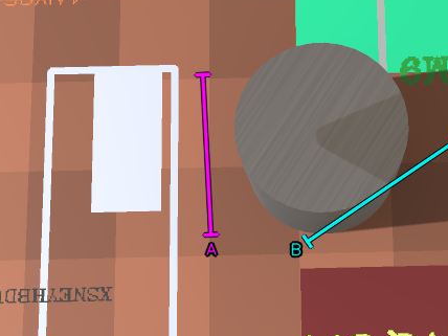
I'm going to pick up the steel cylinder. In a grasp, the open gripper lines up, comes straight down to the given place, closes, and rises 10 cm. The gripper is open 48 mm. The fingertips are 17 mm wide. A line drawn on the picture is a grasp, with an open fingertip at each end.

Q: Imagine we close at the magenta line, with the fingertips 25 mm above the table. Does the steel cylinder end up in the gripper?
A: No
